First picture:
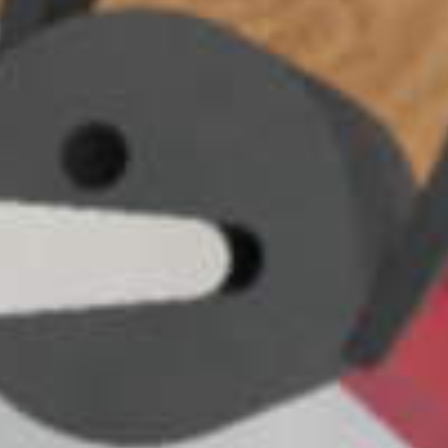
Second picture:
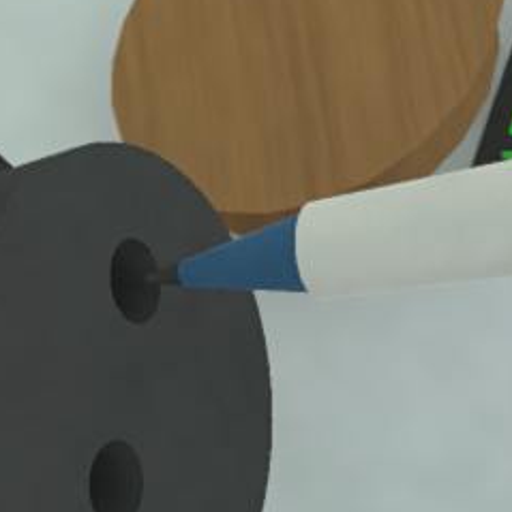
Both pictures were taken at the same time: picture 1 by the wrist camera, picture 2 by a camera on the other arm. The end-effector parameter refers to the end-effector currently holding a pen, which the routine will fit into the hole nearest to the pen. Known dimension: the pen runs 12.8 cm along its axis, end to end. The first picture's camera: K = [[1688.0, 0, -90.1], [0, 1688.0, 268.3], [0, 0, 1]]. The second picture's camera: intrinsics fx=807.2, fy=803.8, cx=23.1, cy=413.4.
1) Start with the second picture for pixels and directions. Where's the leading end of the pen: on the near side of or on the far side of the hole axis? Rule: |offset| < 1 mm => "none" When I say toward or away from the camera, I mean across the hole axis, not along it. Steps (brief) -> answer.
The second picture: leading end at (147, 279), hole at (136, 281)
The first picture: leading end at (225, 258), hole at (227, 258)
Let g be the gap along the axis, d the offset away from the second picture's camera, and s the offset downward in the second picture
s ≈ 0.0 mm
In the second picture it looks 1.3 mm out along the axis: 0.82 g + 0.57 d = 1.3
In the first picture it looks 0.0 mm across the axis (down is positive): 0.97 d - 0.25 s = 0.0
Solving: g = 1.6 mm, d = 0.0 mm
=> none
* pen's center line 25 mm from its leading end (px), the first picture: (176, 258)
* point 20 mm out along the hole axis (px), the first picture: (190, 258)
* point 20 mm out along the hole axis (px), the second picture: (312, 252)
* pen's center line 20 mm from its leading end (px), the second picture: (328, 249)
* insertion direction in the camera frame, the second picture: [-0.73, 0.02, 0.69]
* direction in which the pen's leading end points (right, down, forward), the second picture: [-0.73, 0.02, 0.69]
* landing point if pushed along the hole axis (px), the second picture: (136, 281)
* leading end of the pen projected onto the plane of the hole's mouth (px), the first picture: (227, 258)
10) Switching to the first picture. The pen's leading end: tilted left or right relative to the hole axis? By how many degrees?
0 degrees
